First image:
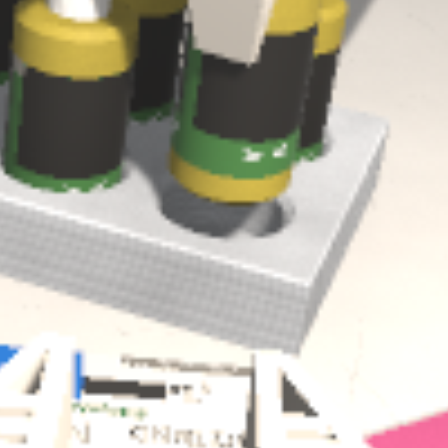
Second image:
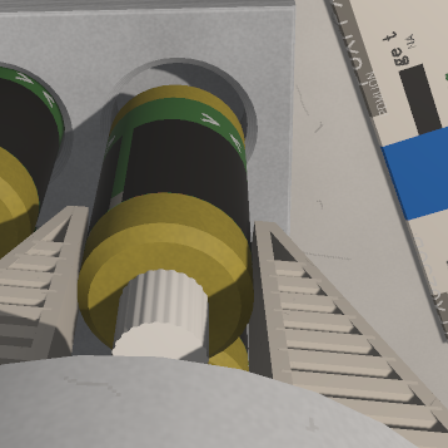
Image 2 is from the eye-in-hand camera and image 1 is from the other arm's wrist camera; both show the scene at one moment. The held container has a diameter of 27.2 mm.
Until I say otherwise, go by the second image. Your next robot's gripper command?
It's lined up and straight, so push it straight in.
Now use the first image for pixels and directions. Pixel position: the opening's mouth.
(222, 200)
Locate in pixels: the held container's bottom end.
(227, 178)
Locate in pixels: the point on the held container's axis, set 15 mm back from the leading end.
(237, 118)
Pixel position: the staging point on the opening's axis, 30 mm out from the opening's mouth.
(242, 79)
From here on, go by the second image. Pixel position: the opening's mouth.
(178, 130)
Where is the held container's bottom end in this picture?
(176, 141)
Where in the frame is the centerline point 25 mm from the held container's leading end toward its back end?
(171, 209)
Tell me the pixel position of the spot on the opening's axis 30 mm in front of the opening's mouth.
(172, 209)
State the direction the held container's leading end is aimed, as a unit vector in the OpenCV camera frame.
[0.07, -0.45, 0.89]
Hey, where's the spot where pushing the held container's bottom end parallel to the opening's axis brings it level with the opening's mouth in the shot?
(177, 128)
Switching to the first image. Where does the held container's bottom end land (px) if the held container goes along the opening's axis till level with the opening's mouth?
(224, 200)
